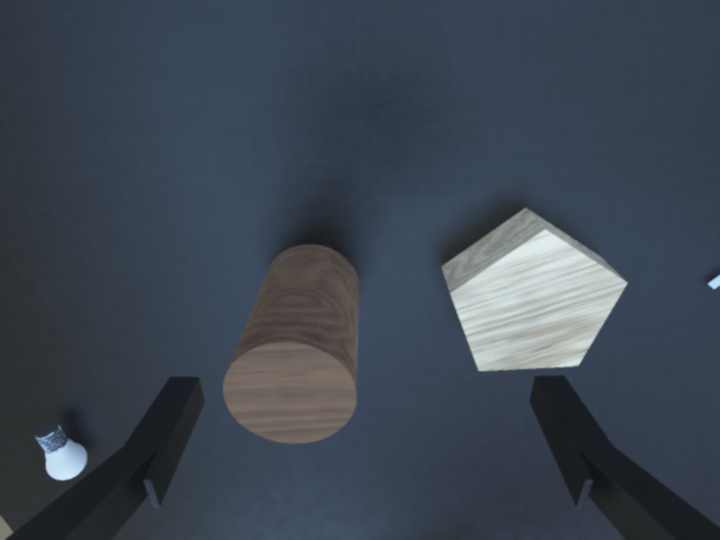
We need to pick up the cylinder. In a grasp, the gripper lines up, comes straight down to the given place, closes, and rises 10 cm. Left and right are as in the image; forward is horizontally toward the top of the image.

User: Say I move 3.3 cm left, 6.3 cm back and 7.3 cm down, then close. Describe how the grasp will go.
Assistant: It slips out as the fingers close.

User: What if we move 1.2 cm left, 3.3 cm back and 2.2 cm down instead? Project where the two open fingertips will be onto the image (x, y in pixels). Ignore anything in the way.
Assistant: (204, 415) and (463, 414)

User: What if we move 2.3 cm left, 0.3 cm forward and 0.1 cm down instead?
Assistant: (121, 380) and (450, 379)
